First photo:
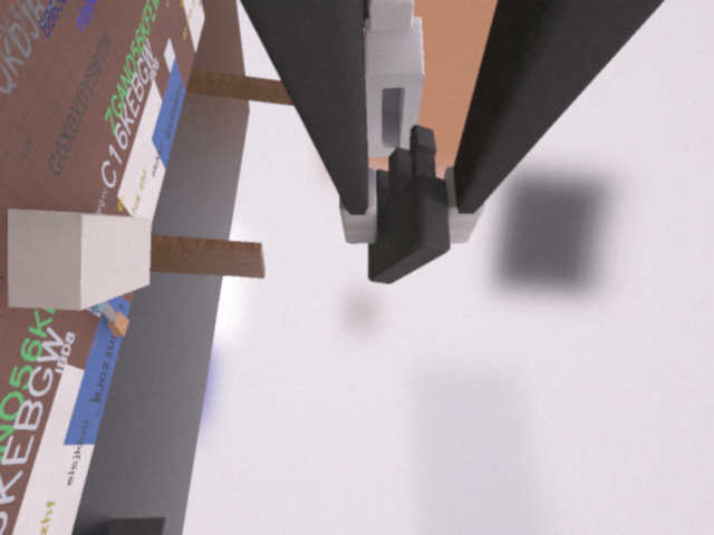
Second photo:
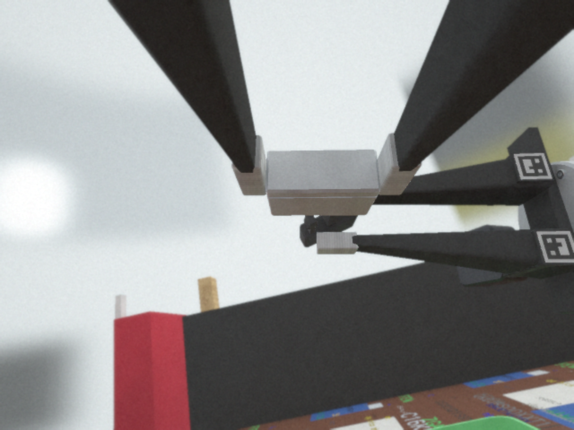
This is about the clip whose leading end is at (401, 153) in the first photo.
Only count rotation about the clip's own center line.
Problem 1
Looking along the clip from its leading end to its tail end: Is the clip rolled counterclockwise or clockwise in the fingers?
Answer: counterclockwise
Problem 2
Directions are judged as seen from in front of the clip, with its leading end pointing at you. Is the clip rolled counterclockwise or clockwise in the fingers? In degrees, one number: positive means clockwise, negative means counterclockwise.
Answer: -25
